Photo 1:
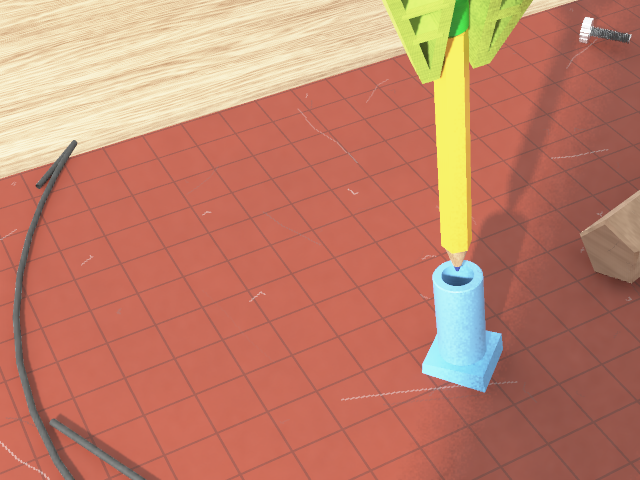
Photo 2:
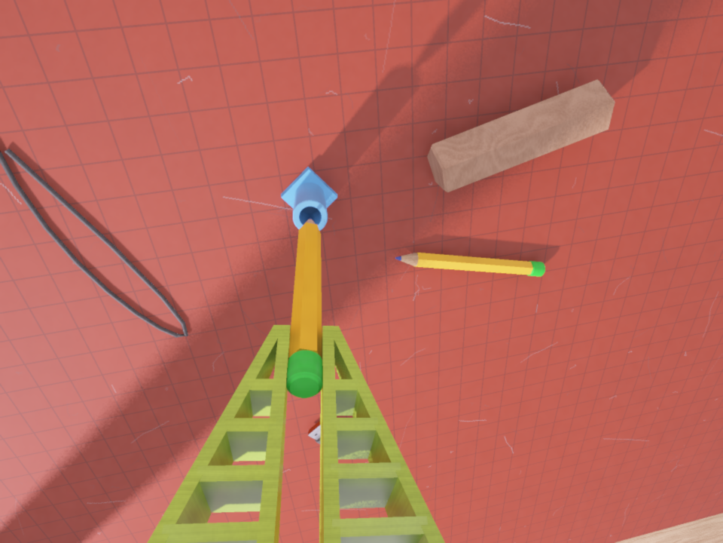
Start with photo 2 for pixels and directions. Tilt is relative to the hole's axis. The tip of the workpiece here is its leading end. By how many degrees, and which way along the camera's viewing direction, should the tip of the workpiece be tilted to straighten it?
6.8° away from the camera
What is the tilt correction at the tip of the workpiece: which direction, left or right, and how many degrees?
Left, 1.7°
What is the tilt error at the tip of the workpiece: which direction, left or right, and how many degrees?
Right, 1.7°
